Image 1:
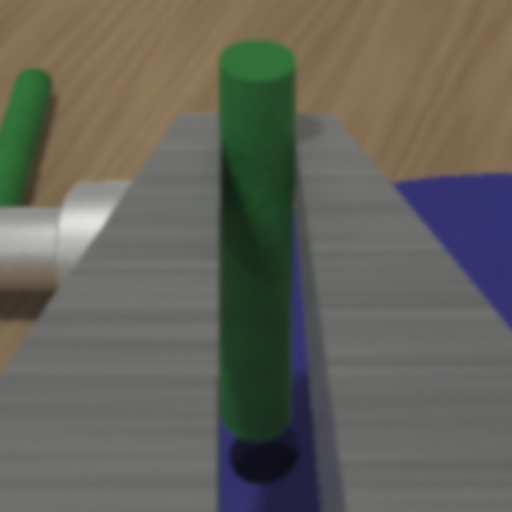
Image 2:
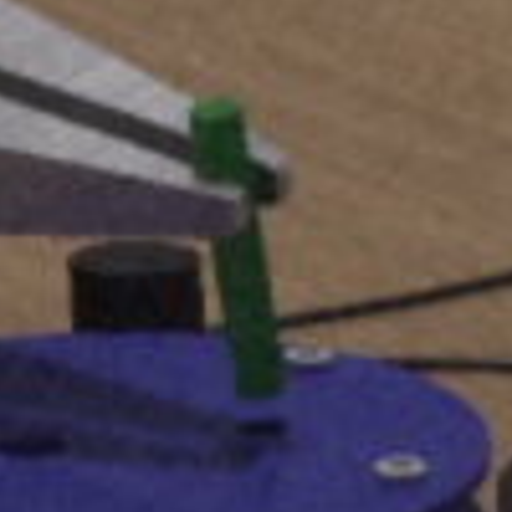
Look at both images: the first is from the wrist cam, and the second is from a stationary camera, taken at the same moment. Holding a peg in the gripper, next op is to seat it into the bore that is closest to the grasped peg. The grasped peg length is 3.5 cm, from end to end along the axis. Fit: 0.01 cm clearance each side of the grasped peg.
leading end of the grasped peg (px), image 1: (255, 411)
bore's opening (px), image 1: (264, 452)
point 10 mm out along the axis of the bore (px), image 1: (245, 361)
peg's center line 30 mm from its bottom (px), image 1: (257, 115)
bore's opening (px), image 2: (262, 427)
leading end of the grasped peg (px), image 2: (261, 390)
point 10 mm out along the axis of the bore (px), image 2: (259, 345)
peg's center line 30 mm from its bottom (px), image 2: (221, 151)
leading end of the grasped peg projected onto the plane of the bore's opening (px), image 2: (262, 427)
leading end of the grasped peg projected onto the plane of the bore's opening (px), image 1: (264, 452)
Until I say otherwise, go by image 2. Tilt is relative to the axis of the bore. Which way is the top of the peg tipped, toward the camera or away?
toward
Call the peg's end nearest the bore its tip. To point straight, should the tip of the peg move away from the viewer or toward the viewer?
toward
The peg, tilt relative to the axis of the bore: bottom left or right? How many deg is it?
right, 6°
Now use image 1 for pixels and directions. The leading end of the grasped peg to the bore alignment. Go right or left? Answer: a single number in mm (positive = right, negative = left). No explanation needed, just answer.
0
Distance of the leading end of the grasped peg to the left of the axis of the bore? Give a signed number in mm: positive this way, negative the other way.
0
